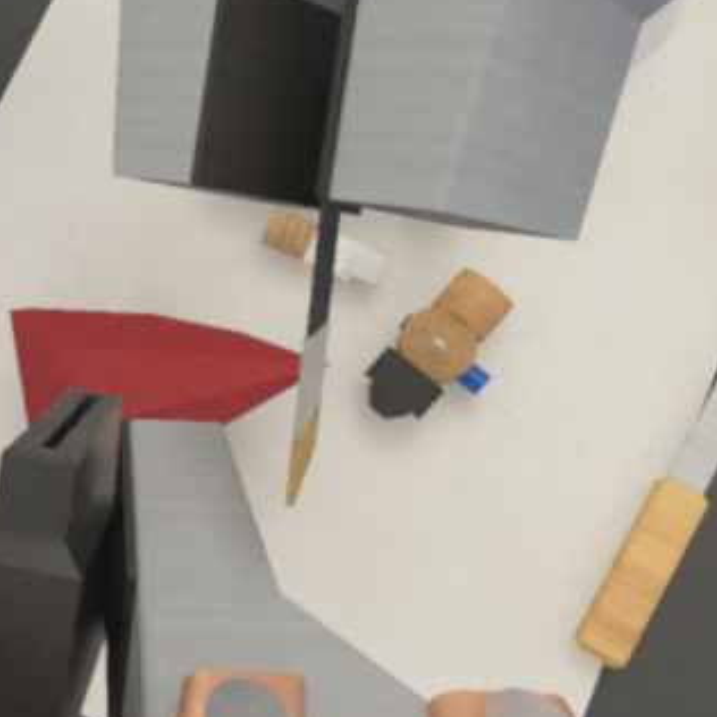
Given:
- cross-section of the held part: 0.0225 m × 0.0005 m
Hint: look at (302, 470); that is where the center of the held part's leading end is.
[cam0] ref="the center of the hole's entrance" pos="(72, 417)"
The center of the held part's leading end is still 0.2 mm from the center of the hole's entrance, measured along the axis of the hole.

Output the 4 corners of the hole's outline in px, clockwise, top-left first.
(87, 393), (98, 395), (52, 448), (37, 445)
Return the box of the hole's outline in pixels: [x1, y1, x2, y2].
[37, 393, 98, 448]
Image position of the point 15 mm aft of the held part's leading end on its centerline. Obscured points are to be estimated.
(327, 254)
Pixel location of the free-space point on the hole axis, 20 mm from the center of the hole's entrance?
(110, 159)
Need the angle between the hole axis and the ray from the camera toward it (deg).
79°
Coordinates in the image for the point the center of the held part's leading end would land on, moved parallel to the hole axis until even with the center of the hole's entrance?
(302, 474)
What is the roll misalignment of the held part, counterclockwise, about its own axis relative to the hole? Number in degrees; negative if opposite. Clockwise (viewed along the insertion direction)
-7
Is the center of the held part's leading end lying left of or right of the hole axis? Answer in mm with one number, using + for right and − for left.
17
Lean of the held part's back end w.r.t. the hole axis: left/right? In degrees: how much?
Left, 2°
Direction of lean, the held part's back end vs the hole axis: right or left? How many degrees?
Left, 2°
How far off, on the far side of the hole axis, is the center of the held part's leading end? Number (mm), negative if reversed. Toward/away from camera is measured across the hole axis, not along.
-6
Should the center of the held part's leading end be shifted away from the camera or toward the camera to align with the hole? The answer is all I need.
Away
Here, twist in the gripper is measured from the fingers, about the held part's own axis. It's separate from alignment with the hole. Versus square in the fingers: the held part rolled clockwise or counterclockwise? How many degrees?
Counterclockwise, 27°
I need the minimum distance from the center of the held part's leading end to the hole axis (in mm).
18 mm
